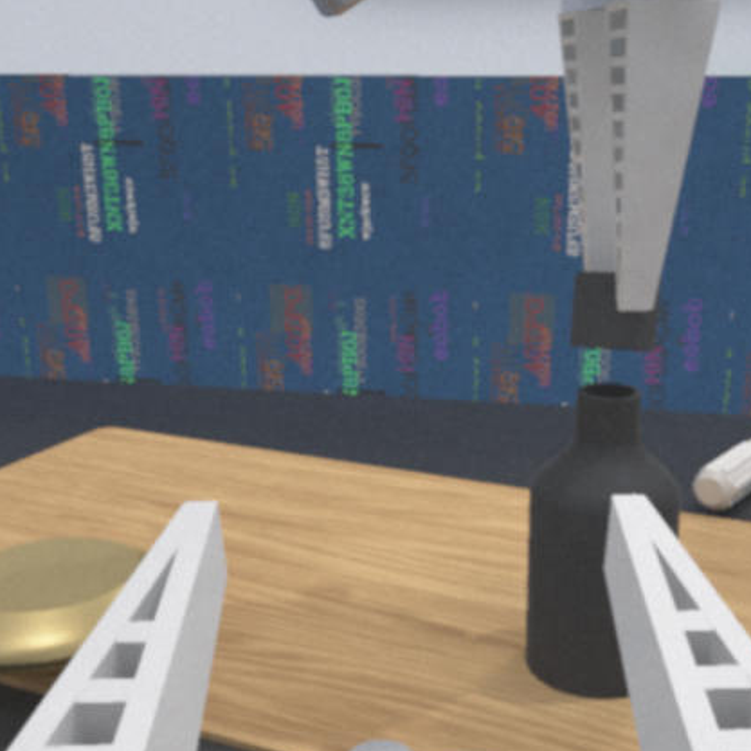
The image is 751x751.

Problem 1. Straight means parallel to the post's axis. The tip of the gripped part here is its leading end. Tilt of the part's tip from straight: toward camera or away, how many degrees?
Toward, 14°
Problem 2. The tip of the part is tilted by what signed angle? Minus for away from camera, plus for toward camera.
+14°
